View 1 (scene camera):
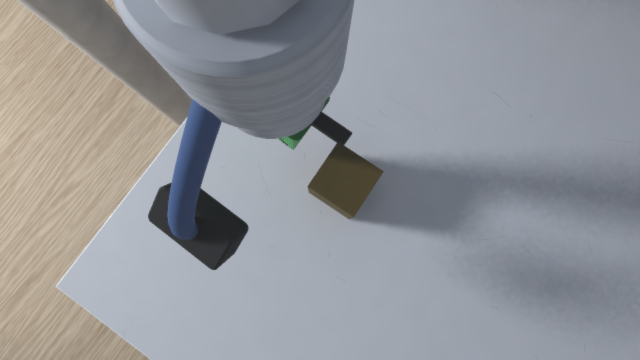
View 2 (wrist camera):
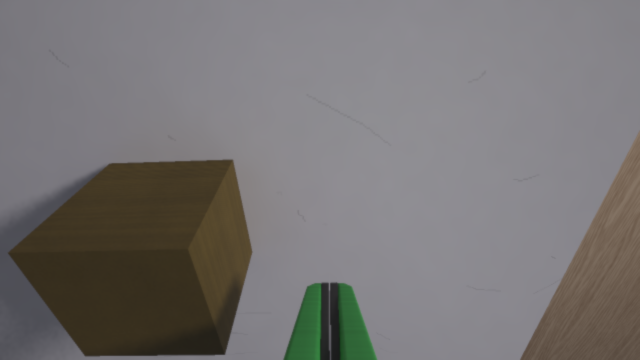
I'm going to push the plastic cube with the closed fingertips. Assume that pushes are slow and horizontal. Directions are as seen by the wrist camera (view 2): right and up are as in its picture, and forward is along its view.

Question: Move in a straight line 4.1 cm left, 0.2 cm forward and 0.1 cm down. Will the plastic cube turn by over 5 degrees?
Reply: No.

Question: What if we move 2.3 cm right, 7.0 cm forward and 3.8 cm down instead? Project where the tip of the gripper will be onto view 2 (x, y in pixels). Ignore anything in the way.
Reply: (370, 319)

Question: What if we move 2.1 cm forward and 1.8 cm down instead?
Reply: (327, 318)

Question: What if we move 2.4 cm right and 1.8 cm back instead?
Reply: (426, 313)

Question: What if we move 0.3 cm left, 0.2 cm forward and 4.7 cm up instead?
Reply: (321, 134)

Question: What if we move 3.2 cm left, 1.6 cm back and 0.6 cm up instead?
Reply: (203, 287)

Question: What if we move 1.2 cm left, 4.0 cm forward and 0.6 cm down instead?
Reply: (298, 271)

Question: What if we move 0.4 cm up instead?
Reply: (329, 276)
